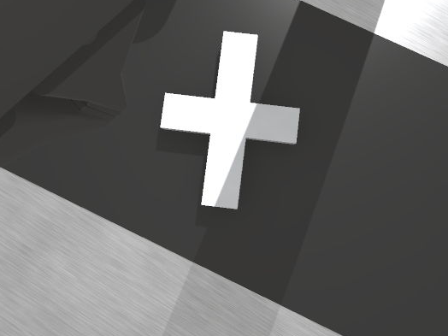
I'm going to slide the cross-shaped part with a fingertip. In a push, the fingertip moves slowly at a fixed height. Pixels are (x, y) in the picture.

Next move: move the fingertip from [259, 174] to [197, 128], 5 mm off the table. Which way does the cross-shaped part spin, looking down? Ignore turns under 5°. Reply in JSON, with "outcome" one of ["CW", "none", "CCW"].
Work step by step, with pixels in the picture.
In the picture, it goes mostly left.
The center of mass is at [230, 119].
The push's line passes below the center of mass.
Pushing left, below the center of mass, turns it clockwise.
Answer: {"outcome": "CW"}
